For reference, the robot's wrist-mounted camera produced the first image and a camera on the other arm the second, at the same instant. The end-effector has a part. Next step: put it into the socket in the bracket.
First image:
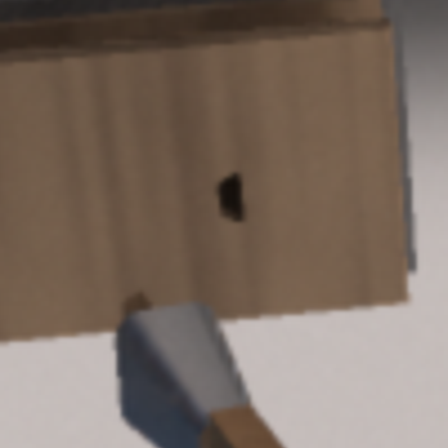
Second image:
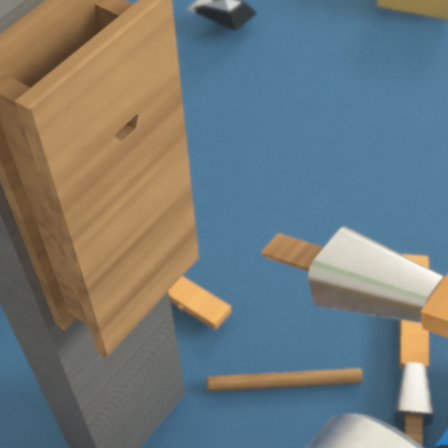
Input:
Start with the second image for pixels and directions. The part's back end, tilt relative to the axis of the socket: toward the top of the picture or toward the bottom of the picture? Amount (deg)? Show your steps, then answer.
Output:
Tip at (270, 246)
20 mm back along its center line: (399, 288)
If it were straight, that would be at (396, 318)
The difference has a component of 27.2 px toward the top of the picture
At about 7.85 px/mm, that's 27.2 / 7.85 = 3.5 mm
Its back end leans asin(3.5 / 20) = 10° that way, so its tip points toward the bottom of the picture
=> 10° up
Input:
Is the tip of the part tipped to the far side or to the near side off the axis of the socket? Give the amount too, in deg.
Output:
13° to the far side
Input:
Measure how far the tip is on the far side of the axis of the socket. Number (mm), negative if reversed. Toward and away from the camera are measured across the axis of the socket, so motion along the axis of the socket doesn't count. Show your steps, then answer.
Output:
The second image: tip at (270, 246), socket at (127, 129)
The first image: tip at (133, 316), socket at (230, 198)
Let g be the gap along the axis, d the offset away from the second image's camera, and s the offset downward in the second image
s ≈ 4.6 mm
In the second image it looks 24.5 mm out along the axis: 0.85 g + 0.53 d - 0.01 s = 24.5
In the first image it looks -8.5 mm across the axis (right is positive): -0.83 d - 0.55 s = -8.5
Solving: g = 24.4 mm, d = 7.2 mm
=> 7.2
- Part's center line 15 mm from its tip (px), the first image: (189, 394)
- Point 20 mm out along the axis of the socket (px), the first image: (238, 284)
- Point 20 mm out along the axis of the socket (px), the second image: (243, 192)
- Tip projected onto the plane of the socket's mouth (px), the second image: (135, 170)
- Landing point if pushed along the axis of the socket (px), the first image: (136, 207)
